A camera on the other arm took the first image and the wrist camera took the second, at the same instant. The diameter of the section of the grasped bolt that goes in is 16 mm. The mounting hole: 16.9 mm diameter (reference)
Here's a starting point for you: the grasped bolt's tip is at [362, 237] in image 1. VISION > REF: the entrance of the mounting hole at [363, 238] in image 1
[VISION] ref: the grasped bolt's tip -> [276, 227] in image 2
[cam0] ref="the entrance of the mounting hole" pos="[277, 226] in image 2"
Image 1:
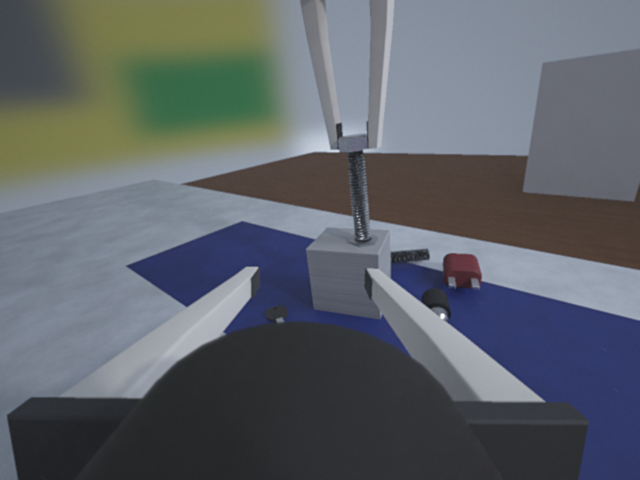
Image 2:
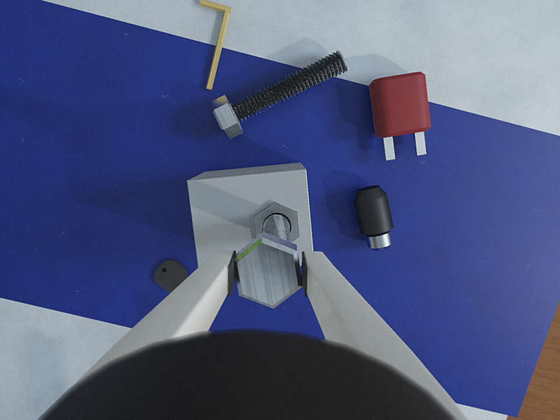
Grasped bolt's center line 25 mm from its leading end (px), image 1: [360, 212]
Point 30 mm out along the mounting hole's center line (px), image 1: [361, 209]
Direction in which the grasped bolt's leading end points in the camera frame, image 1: [0.13, 0.92, 0.37]
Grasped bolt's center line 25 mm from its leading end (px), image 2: [274, 236]
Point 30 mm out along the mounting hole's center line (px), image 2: [277, 237]
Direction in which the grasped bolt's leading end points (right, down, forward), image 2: [0.03, -0.15, 0.99]
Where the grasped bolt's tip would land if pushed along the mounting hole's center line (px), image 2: [276, 226]
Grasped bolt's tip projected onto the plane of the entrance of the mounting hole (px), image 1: [362, 238]
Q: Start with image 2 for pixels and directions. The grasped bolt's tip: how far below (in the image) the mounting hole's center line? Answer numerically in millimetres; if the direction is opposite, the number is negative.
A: 0
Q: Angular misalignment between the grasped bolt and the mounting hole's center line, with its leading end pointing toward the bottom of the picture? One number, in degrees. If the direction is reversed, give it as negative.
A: 0
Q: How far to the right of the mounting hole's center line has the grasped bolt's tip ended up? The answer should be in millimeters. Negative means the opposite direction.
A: 0
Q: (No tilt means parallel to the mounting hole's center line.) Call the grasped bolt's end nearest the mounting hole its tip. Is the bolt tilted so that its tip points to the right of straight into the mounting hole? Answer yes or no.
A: yes
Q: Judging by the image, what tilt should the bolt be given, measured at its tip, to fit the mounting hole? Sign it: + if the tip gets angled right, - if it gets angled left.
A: -2°
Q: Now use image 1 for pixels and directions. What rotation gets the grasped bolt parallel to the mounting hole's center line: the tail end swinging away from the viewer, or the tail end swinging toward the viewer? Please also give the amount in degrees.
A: 1° toward
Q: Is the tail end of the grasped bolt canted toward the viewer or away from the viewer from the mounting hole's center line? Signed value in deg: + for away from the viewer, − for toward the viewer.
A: 1
